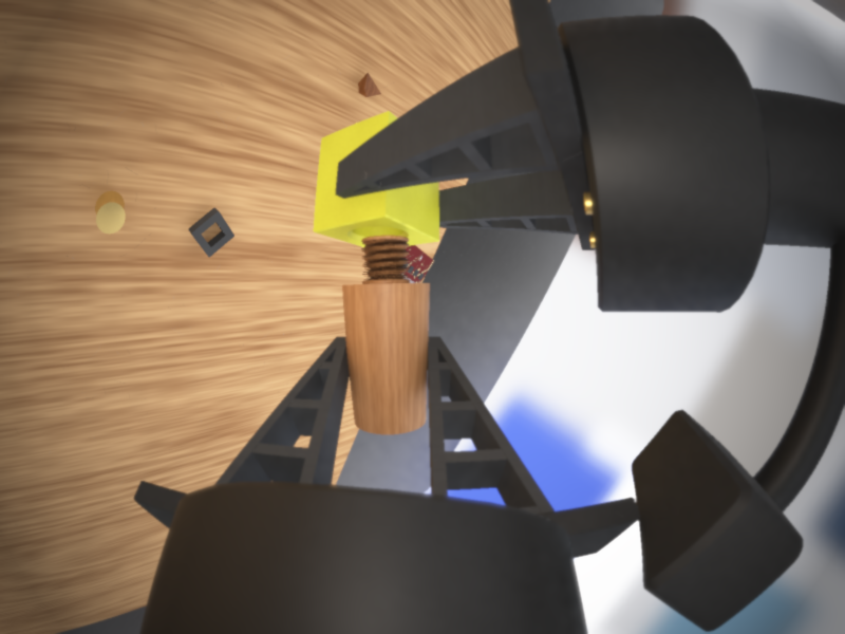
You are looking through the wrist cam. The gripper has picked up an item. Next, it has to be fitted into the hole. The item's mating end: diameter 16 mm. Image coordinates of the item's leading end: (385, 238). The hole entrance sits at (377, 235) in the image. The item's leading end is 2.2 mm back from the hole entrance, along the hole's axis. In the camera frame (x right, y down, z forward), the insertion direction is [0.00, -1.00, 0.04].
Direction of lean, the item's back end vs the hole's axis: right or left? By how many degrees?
Right, 1 degree
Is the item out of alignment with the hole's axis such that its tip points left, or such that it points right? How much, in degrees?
Left, 1 degree
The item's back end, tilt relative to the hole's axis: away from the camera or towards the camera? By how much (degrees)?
Away, 7 degrees
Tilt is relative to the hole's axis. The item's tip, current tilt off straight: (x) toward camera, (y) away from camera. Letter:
x
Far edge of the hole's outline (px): (378, 241)
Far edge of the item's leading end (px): (385, 241)
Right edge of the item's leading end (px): (407, 238)
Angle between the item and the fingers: 60 degrees
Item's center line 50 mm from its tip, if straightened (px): (385, 395)
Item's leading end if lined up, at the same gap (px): (377, 241)
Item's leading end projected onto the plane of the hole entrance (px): (385, 232)
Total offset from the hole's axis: 4.7 mm
